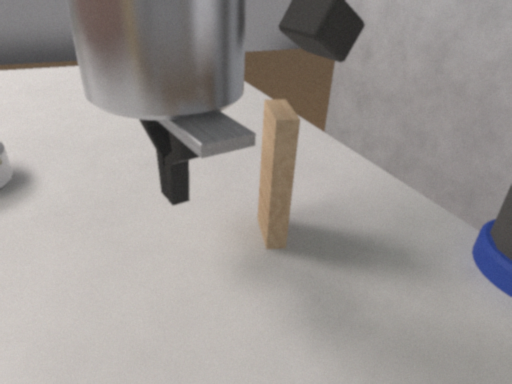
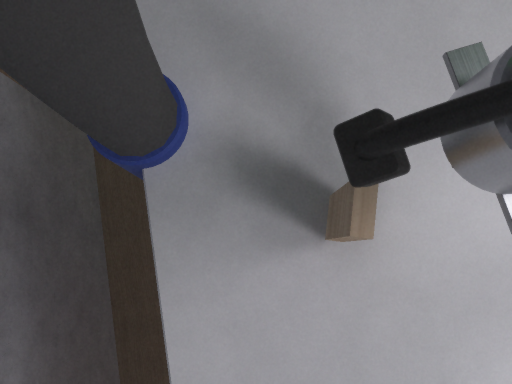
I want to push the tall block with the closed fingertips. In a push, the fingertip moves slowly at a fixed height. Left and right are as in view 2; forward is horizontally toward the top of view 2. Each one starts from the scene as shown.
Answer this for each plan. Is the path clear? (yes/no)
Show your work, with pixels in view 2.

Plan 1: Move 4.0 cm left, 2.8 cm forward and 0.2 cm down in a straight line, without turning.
Path of the gripper's tip: (455, 155) to (398, 119)
Height above the table: 7.1 cm to 6.9 cm
Nothing is in the way.
Answer: yes

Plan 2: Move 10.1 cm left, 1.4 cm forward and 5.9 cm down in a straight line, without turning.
Path of the gripper's tip: (455, 155) to (308, 154)
Height above the table: 7.1 cm to 1.2 cm
After 5.5 cm, the body of the gripper hits the tall block at (378, 179).
Answer: no

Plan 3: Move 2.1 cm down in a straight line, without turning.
Path of the gripper's tip: (455, 155) to (442, 161)
Height above the table: 7.1 cm to 4.9 cm
Nothing is in the way.
Answer: yes

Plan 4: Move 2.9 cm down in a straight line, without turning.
Path of the gripper's tip: (455, 155) to (438, 163)
Height above the table: 7.1 cm to 4.2 cm
Nothing is in the way.
Answer: yes
